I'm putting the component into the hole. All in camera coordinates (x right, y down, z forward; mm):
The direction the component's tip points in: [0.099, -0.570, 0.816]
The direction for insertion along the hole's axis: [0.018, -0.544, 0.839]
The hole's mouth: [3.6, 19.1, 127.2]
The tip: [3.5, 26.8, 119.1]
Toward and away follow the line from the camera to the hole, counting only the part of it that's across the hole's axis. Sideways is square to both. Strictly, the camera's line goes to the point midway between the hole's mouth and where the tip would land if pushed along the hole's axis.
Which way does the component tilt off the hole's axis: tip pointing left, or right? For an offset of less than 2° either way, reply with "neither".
Right

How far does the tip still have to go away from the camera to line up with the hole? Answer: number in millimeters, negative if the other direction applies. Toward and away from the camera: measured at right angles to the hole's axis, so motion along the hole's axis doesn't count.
-2.1

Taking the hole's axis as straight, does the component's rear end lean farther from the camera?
Yes
